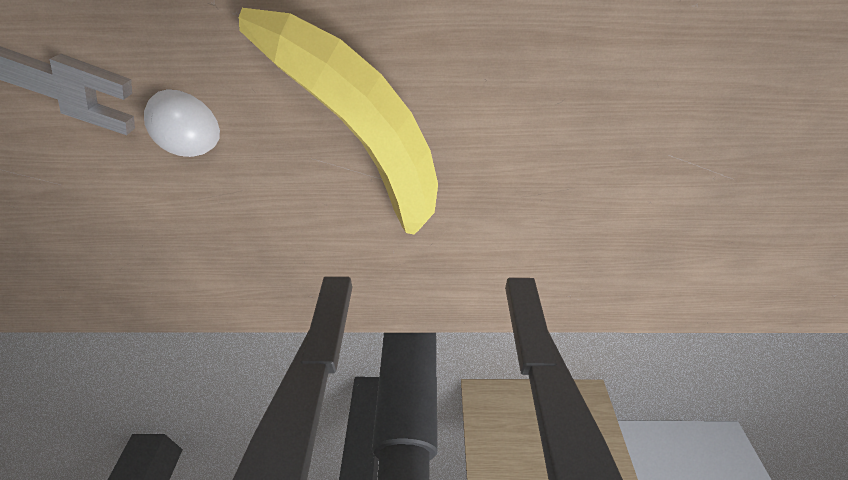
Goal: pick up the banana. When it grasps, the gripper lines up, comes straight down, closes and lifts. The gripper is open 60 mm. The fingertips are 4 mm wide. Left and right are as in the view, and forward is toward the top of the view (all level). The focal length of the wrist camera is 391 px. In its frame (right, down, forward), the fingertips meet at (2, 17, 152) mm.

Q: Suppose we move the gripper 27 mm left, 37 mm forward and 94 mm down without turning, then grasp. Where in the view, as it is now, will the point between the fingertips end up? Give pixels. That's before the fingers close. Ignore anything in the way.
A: (375, 91)

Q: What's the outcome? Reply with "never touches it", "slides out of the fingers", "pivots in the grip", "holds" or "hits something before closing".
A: hits something before closing

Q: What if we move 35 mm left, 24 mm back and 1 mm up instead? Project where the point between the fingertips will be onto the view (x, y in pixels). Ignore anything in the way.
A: (347, 319)

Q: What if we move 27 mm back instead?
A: (428, 323)
